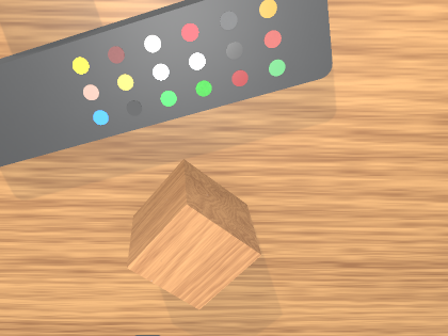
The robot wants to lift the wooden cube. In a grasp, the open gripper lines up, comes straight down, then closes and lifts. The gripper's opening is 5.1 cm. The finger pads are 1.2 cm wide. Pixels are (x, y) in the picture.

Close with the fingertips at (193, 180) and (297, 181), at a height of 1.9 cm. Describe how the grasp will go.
A finger hits the wooden cube on the way in.
